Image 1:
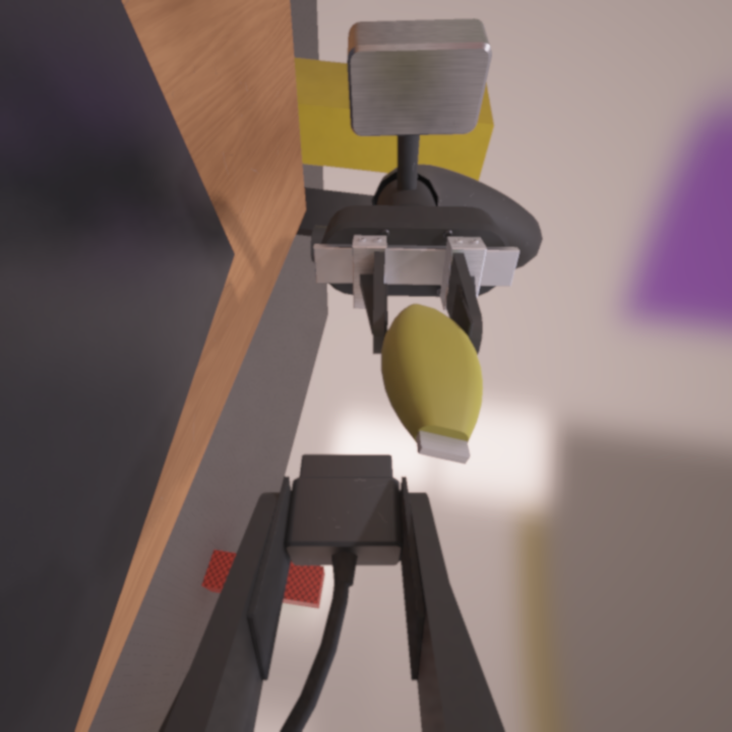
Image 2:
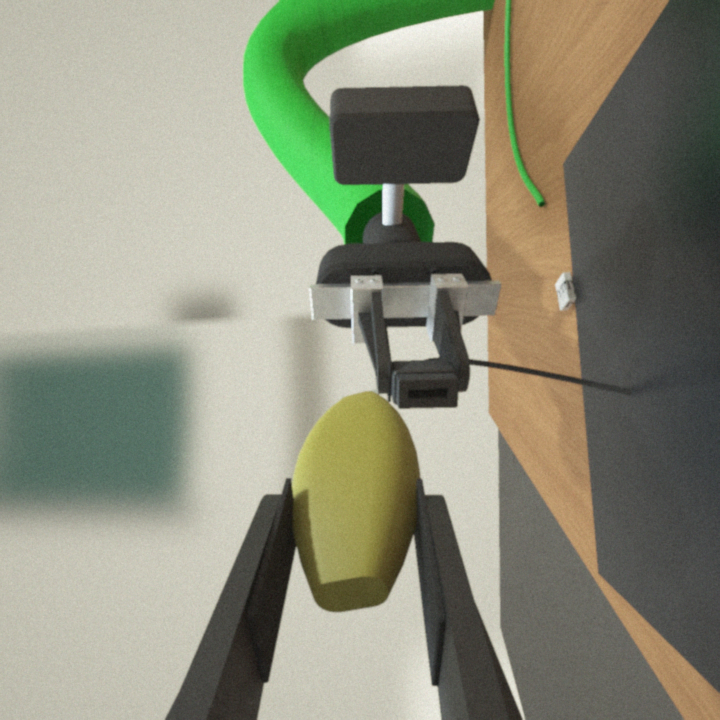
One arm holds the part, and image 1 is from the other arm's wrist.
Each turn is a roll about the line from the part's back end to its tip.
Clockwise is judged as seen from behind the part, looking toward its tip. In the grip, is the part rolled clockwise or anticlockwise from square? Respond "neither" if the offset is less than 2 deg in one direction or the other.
Anticlockwise

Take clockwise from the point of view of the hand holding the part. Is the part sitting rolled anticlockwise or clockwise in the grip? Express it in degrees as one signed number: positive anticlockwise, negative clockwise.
16

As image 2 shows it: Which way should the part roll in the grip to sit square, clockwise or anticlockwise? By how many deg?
16 deg clockwise

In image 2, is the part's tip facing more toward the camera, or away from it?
Away
